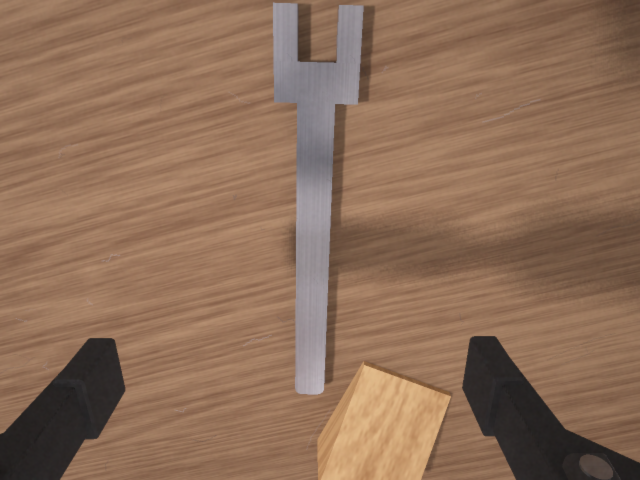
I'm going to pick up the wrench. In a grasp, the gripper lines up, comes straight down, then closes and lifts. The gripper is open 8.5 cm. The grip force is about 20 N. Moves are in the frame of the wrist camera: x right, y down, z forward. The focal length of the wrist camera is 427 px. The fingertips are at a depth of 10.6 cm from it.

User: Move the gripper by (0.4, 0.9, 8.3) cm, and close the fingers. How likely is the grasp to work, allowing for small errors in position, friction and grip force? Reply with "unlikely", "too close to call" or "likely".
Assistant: likely

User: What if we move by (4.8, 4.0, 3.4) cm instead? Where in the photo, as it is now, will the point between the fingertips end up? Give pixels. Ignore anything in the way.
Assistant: (446, 454)

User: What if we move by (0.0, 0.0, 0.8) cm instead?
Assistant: (295, 355)

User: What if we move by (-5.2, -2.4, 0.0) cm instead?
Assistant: (85, 265)

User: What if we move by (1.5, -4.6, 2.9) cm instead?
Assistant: (346, 192)
